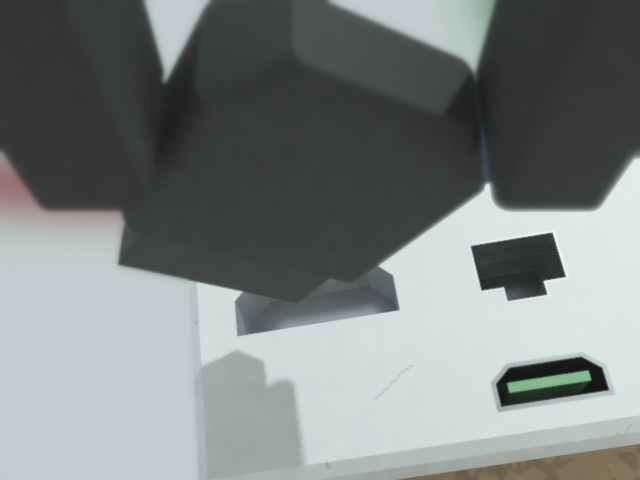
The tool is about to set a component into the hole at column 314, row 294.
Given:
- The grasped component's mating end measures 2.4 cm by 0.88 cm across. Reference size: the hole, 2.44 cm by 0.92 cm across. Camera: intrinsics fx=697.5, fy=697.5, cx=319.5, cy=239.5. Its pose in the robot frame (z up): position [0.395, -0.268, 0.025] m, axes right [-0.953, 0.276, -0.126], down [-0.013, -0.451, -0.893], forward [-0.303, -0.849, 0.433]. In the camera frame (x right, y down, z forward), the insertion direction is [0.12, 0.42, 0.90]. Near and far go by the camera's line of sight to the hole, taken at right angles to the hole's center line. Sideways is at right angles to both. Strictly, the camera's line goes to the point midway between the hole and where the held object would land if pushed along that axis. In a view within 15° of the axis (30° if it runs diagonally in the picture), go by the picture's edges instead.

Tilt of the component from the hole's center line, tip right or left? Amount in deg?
33° left

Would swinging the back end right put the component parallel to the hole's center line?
no

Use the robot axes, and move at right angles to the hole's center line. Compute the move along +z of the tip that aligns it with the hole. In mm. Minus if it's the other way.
-0.8

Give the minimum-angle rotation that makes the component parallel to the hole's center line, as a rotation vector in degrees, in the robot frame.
[1, -1, -36]

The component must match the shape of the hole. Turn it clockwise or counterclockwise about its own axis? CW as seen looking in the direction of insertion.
counterclockwise

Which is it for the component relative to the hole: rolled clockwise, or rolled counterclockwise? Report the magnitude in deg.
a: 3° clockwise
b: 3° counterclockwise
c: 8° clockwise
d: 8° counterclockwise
c

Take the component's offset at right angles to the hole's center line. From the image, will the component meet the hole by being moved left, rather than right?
No

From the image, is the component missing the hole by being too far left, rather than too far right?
Yes

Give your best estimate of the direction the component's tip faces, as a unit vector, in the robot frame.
[0.22, -0.98, 0.03]
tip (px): (214, 254)
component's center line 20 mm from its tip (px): (281, 180)
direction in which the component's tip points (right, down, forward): [-0.48, 0.41, 0.77]
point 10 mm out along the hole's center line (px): (304, 269)
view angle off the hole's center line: 22°
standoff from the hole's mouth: 17.6 mm
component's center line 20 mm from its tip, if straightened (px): (164, 177)
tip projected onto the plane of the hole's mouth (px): (243, 301)
